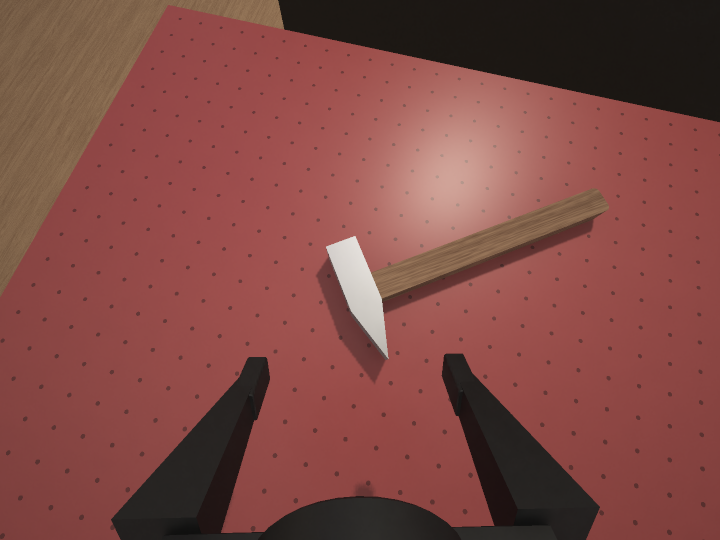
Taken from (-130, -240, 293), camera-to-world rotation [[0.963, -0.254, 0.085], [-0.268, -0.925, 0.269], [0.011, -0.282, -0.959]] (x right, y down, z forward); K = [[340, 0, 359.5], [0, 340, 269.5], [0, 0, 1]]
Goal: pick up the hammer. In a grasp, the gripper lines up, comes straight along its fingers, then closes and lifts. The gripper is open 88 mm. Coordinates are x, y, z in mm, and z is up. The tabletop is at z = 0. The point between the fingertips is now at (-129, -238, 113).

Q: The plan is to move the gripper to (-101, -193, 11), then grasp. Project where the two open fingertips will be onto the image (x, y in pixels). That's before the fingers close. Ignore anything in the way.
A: (321, 306) and (426, 304)

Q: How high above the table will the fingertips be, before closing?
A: 11 mm

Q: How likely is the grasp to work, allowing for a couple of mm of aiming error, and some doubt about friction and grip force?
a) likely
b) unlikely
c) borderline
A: a
